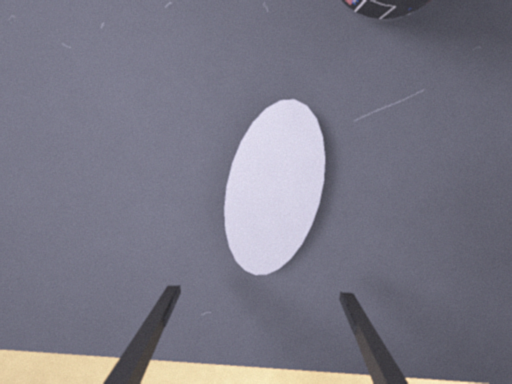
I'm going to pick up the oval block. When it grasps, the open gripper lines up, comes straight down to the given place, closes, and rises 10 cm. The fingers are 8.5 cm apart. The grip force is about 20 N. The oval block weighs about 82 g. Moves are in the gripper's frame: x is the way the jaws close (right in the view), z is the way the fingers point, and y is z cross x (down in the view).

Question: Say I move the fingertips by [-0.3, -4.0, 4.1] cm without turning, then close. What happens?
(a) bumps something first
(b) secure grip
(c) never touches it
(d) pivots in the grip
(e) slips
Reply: b

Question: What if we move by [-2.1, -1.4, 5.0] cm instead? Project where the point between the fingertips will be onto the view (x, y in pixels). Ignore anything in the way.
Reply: [230, 228]

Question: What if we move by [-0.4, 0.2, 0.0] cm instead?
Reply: [251, 294]

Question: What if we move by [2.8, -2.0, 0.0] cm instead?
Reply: [314, 261]

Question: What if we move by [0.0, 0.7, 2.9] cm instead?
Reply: [259, 272]

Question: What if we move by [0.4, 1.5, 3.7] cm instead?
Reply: [265, 276]

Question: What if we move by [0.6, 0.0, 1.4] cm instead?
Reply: [270, 278]
